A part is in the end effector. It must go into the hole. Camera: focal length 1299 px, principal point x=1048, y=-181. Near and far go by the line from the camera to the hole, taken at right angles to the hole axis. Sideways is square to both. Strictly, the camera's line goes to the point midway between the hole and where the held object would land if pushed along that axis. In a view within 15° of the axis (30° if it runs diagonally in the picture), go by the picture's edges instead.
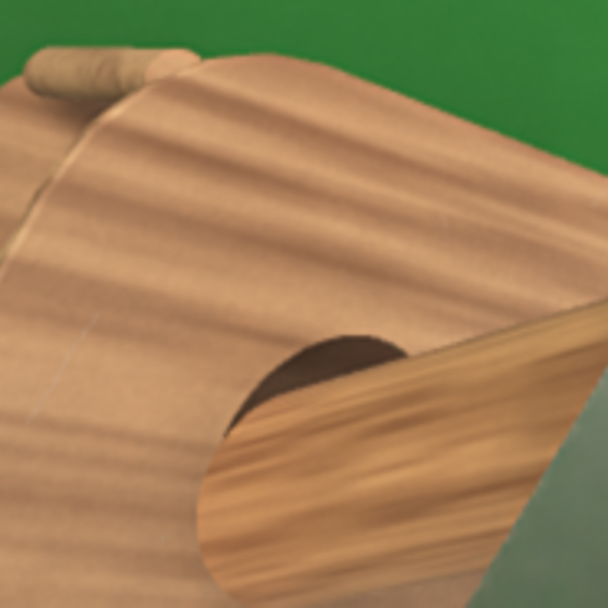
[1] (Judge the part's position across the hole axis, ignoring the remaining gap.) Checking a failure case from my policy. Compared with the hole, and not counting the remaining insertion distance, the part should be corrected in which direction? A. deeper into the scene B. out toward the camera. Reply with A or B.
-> A

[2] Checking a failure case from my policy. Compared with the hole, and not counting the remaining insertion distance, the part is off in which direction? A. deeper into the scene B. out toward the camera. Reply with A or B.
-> B

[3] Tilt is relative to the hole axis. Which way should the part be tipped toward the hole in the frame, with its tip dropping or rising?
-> rising

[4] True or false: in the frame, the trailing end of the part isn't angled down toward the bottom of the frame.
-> True

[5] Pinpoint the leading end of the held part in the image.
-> x=298, y=496

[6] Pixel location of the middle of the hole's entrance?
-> x=328, y=449

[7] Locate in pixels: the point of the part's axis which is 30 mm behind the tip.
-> x=537, y=436

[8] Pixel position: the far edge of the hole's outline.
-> x=412, y=480

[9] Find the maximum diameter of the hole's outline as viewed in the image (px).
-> 263 px

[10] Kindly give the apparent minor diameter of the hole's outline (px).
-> 185 px

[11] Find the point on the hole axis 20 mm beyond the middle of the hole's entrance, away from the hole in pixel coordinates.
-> x=452, y=490

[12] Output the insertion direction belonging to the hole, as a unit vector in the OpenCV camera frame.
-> [-0.83, 0.09, 0.54]

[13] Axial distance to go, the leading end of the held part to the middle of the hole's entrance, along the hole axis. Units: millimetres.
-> 5 mm

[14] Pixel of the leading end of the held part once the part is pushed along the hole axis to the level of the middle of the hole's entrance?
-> x=271, y=485
